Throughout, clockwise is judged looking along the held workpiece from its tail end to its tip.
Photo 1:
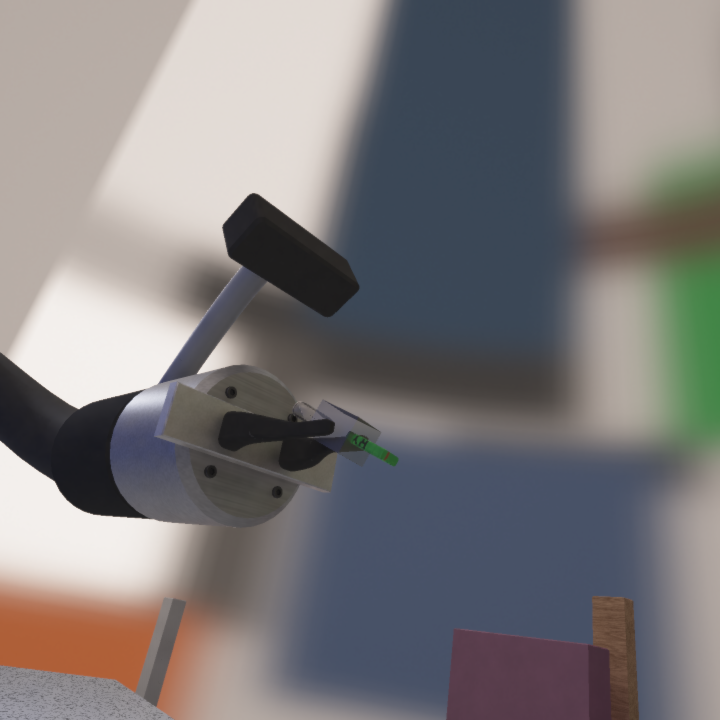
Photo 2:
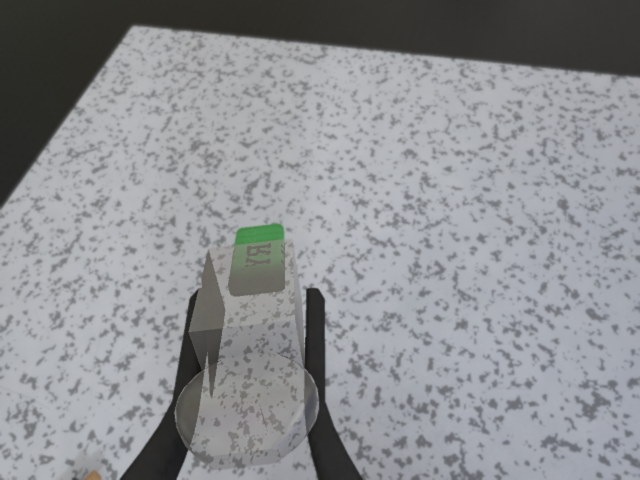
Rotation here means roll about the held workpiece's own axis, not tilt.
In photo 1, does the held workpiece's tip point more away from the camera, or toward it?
Toward

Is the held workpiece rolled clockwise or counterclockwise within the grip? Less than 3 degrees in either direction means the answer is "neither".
Counterclockwise
